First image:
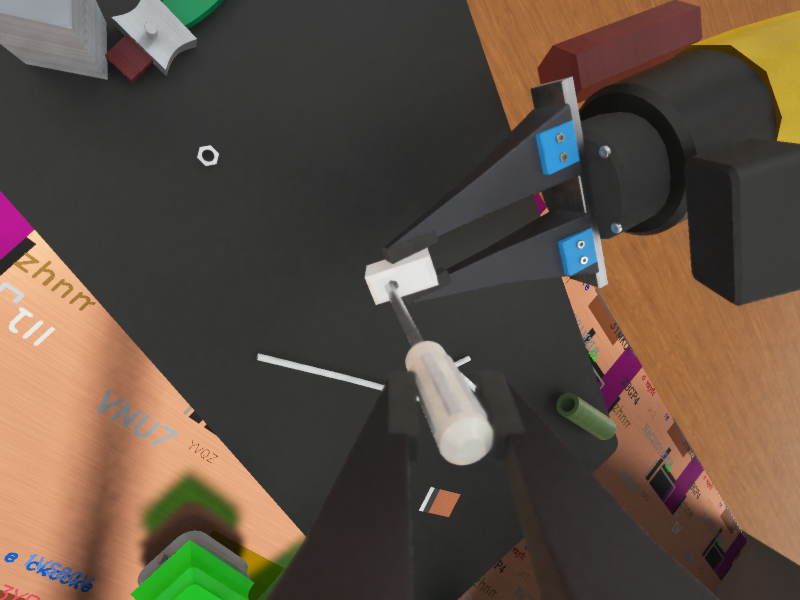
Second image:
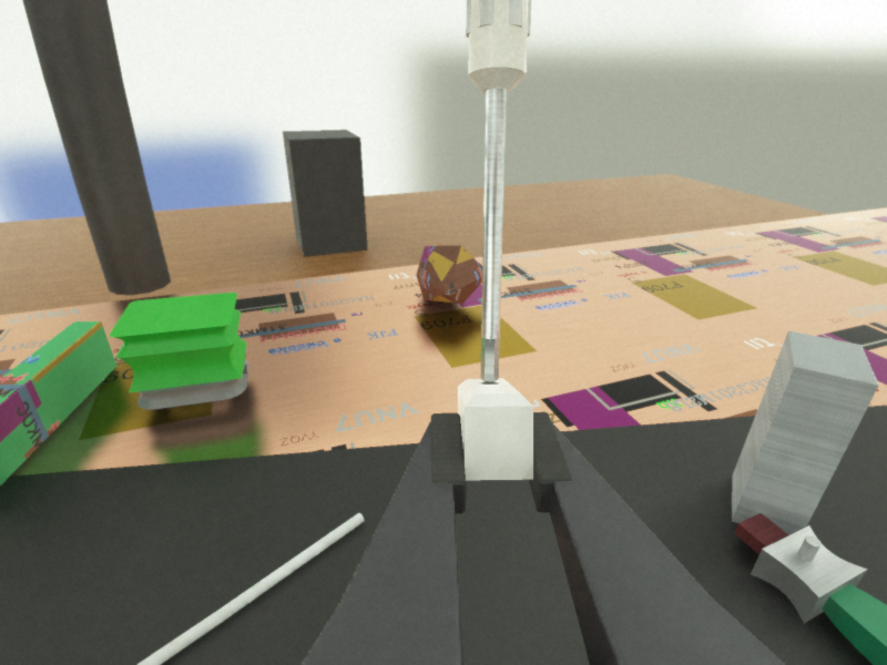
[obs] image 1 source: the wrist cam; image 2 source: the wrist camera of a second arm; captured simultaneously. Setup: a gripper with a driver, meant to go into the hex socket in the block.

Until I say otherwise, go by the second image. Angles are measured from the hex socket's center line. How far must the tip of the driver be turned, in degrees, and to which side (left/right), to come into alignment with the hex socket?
2 degrees, right
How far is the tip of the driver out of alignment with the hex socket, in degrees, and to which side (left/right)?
2 degrees, left
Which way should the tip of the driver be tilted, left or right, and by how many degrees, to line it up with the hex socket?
Right, 2 degrees
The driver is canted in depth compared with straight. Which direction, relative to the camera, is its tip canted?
Away from the camera
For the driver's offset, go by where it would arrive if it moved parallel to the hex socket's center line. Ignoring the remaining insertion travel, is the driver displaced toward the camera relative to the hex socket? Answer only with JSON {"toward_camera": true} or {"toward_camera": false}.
{"toward_camera": false}
